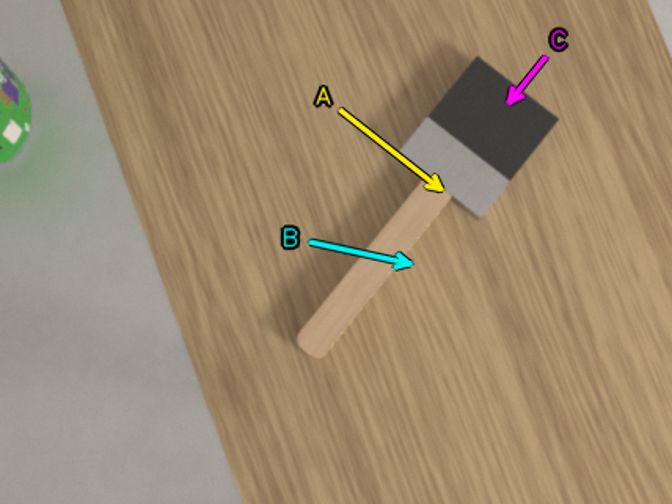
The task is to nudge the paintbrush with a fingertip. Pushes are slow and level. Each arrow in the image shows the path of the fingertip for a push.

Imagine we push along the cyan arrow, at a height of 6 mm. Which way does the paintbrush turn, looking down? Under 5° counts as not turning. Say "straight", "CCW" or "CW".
CCW
